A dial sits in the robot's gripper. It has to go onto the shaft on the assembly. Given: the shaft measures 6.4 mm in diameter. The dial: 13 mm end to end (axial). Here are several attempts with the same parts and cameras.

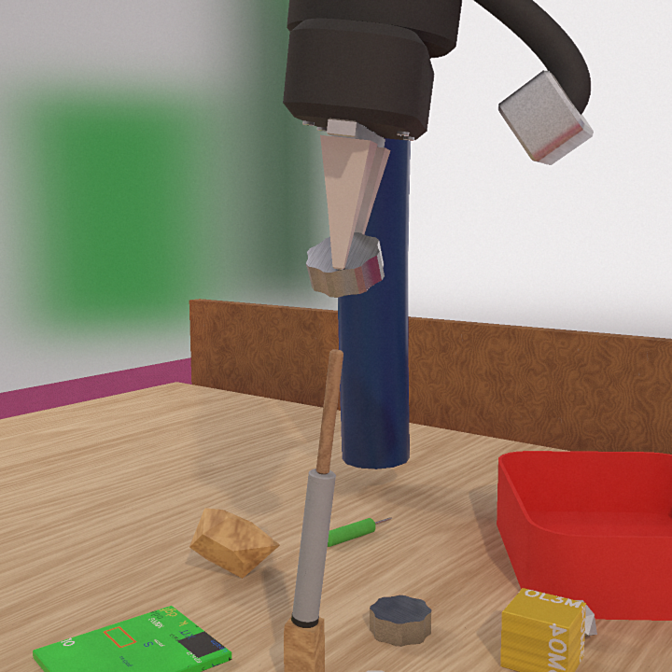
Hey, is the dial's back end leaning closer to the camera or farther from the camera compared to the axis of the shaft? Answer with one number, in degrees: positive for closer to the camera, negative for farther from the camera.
+25
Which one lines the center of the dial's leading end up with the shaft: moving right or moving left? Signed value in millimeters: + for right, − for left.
-1.1

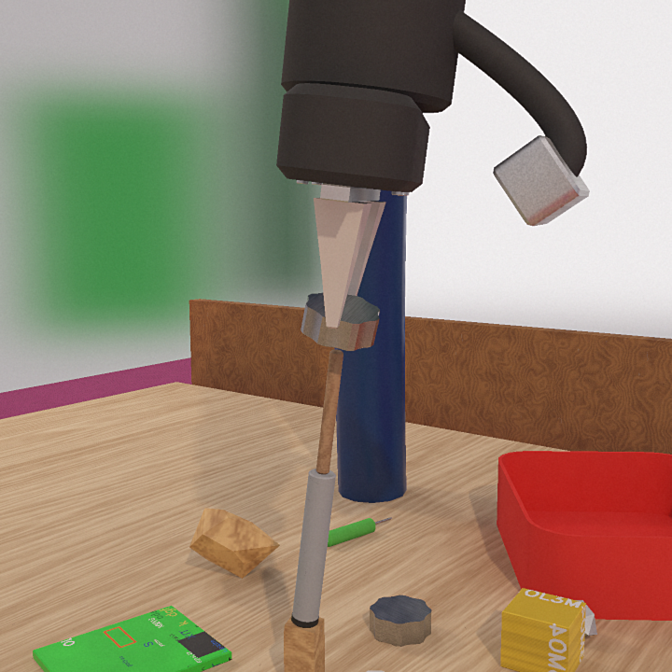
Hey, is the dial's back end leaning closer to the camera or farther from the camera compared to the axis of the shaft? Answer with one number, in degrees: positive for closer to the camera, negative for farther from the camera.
+14
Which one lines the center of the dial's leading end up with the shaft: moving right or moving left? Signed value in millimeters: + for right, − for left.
+0.5

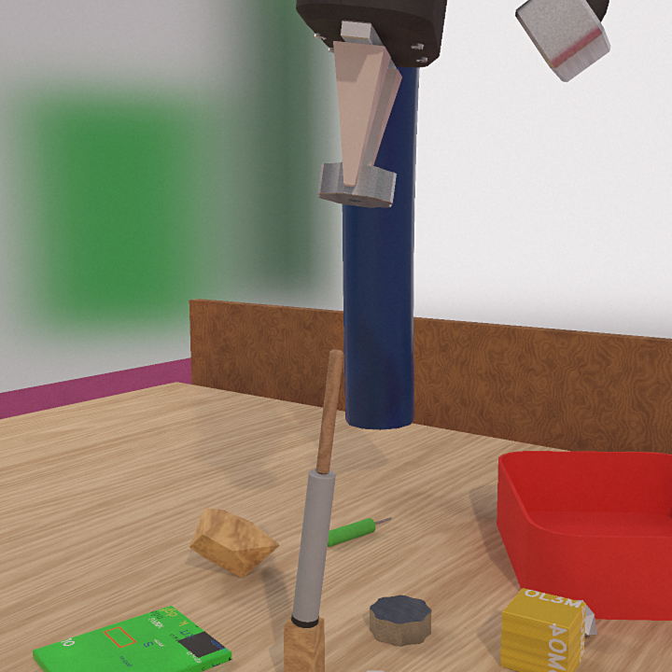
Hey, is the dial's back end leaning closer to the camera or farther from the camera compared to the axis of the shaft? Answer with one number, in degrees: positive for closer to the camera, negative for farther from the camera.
-9
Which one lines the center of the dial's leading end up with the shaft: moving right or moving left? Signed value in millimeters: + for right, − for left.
0.0

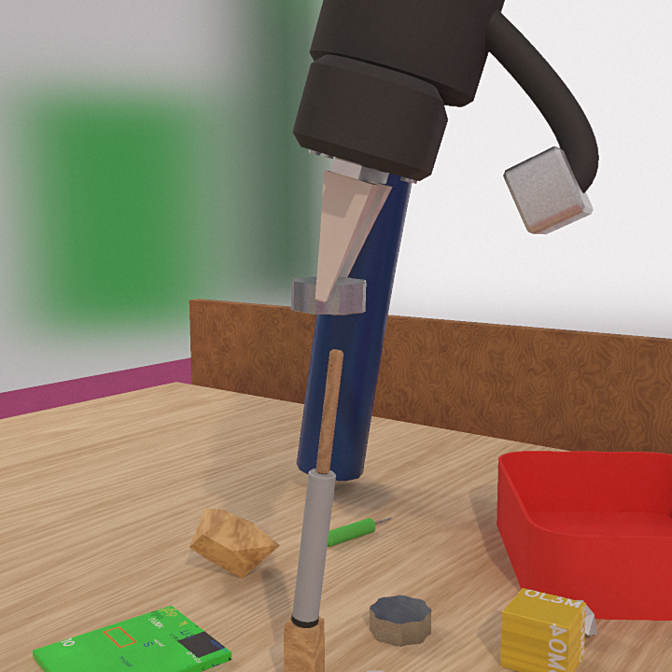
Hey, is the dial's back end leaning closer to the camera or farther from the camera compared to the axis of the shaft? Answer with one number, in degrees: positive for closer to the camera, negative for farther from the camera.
-1
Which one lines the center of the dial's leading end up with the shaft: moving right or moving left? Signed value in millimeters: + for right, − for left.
+5.9

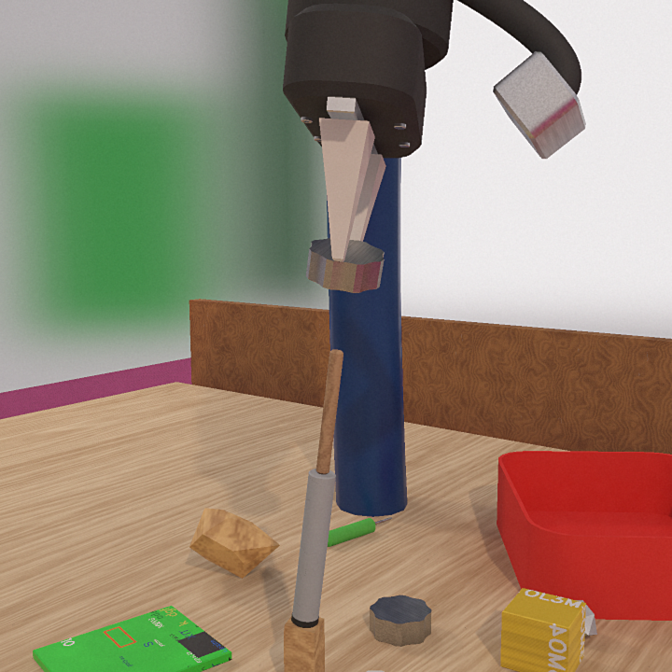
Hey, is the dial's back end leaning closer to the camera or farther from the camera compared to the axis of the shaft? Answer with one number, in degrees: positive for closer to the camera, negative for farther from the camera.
+14
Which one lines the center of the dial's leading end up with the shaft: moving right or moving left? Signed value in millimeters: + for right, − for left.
+1.1

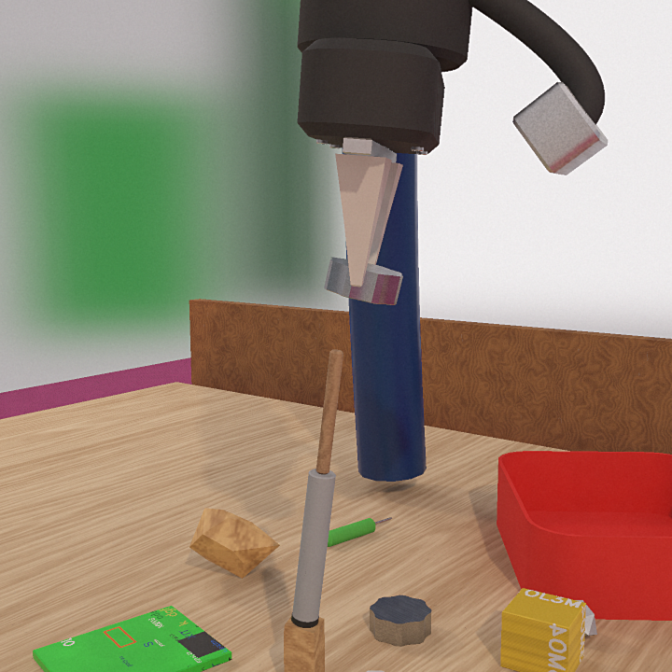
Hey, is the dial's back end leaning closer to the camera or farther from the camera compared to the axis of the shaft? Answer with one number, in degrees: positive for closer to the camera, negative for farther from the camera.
+1
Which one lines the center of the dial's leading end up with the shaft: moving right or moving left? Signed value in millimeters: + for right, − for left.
-7.4
